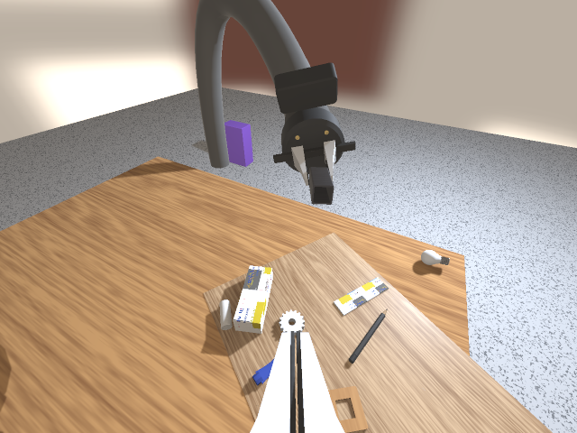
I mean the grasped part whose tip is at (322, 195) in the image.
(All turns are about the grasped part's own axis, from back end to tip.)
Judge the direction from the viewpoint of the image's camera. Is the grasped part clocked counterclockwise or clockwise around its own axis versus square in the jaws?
clockwise

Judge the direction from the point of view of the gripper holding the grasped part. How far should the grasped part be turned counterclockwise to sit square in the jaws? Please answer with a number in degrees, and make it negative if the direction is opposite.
-11

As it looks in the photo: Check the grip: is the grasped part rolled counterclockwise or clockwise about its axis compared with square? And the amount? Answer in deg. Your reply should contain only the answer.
11° clockwise
